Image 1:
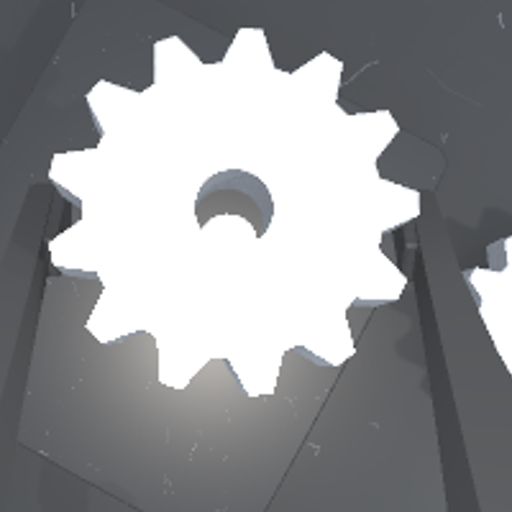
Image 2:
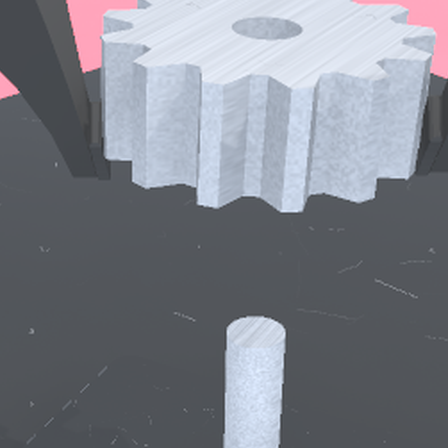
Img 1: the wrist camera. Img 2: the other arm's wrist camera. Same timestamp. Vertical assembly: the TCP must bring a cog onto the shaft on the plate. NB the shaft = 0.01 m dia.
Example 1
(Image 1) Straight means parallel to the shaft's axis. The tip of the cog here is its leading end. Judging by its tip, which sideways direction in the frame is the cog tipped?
Left
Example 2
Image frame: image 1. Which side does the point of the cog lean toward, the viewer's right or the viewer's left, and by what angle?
The viewer's left, 2°
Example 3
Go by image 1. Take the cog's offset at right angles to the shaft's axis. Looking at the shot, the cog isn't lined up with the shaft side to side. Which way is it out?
Left
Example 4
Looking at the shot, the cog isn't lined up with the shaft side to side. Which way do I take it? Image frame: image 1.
Right
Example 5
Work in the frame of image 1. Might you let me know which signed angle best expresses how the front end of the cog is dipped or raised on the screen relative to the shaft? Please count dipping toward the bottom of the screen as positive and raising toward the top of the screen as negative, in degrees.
+2°
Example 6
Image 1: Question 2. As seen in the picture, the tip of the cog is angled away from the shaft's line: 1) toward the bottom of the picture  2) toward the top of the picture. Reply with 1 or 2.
1
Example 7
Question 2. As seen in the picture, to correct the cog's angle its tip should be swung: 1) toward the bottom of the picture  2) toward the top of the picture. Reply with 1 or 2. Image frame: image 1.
2
